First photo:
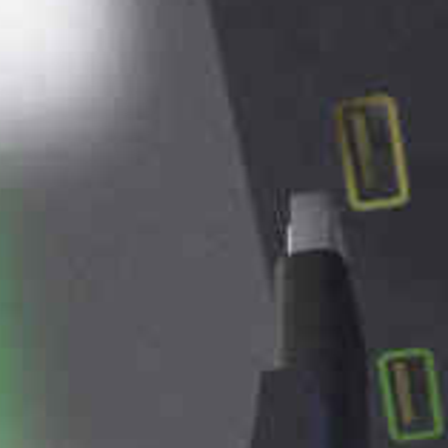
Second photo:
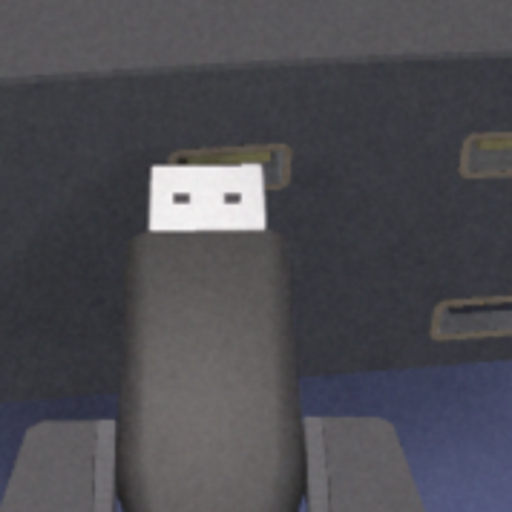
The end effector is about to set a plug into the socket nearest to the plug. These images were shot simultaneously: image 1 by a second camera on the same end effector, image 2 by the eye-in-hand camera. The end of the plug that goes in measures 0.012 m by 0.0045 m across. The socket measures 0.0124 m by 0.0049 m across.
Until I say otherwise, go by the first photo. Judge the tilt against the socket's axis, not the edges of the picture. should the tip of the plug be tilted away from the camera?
yes

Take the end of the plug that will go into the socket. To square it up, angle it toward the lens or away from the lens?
Away from the lens

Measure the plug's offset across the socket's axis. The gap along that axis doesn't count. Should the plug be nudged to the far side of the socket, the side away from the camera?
No

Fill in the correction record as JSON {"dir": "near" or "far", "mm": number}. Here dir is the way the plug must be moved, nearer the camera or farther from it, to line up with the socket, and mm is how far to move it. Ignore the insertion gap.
{"dir": "near", "mm": 4.7}

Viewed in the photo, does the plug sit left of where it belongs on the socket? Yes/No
Yes
